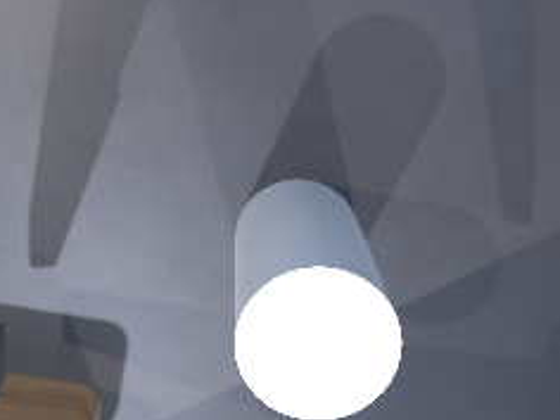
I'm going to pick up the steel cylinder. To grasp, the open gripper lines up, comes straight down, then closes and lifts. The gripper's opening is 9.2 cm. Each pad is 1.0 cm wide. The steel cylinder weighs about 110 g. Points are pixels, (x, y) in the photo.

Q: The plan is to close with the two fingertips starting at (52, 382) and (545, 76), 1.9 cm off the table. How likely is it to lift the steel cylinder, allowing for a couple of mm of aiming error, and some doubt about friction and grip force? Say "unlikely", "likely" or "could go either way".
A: could go either way
